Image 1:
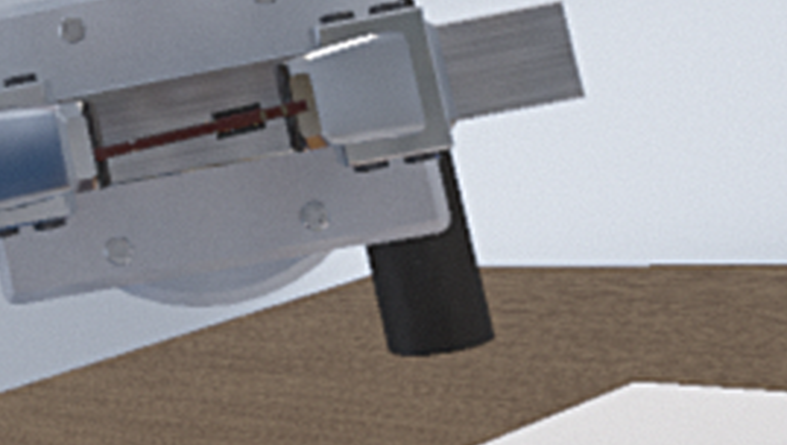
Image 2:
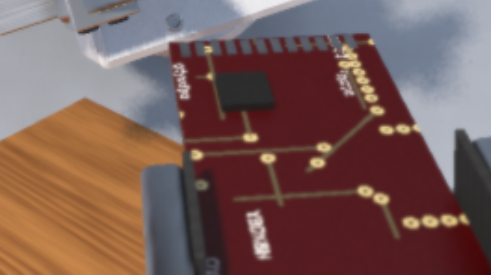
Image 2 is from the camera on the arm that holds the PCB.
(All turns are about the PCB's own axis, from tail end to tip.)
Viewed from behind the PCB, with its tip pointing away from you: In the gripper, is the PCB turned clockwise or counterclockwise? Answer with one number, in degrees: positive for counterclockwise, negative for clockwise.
-3
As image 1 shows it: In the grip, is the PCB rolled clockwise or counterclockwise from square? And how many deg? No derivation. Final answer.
3 deg counterclockwise
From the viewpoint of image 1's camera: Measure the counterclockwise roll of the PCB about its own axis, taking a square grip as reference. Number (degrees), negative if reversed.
+3
